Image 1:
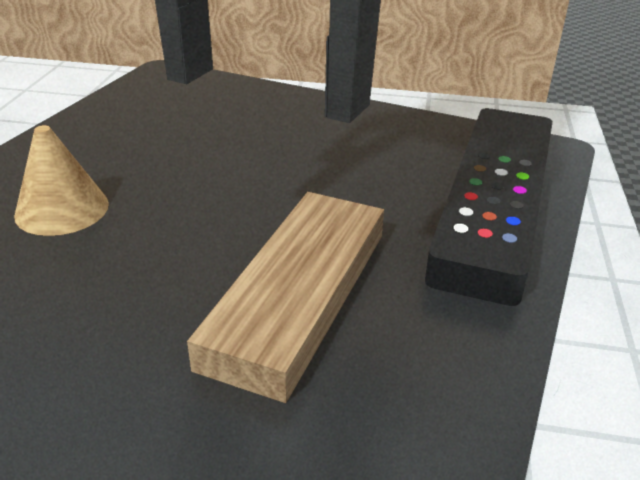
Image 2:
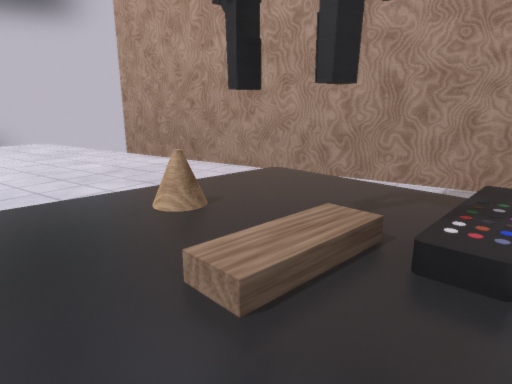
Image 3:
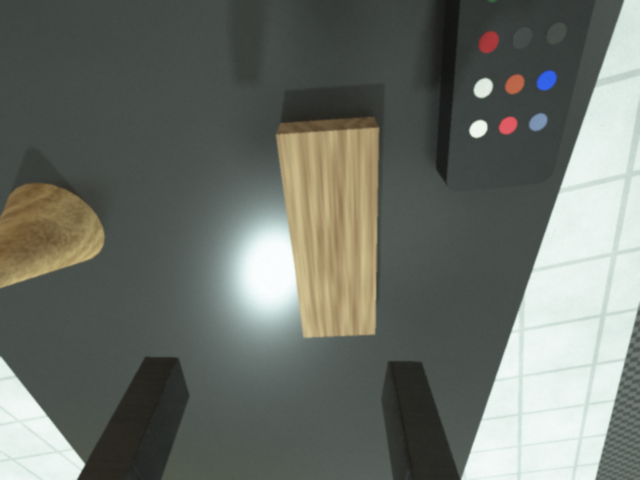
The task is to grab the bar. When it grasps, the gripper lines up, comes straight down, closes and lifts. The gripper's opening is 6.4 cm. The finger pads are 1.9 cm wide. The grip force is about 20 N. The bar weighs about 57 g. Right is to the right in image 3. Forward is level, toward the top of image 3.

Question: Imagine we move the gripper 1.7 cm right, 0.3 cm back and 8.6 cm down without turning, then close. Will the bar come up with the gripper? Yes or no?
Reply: Yes

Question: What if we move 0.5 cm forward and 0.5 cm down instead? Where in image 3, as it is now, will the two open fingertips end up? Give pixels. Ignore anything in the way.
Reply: (187, 353) and (384, 356)

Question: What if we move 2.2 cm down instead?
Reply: (203, 325) and (375, 328)

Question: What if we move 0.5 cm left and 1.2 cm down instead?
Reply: (180, 346) and (363, 349)

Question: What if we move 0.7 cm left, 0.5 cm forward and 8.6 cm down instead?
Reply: (222, 227) and (347, 229)
